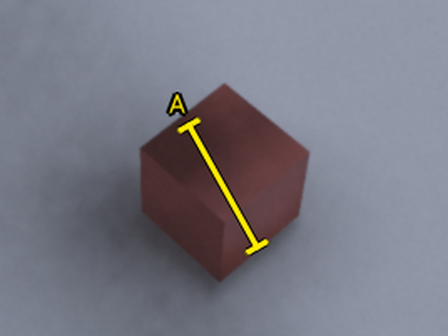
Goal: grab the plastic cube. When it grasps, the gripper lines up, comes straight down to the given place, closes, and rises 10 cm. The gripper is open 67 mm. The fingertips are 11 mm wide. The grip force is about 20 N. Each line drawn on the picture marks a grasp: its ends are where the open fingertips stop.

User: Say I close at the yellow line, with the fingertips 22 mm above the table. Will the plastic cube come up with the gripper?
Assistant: Yes
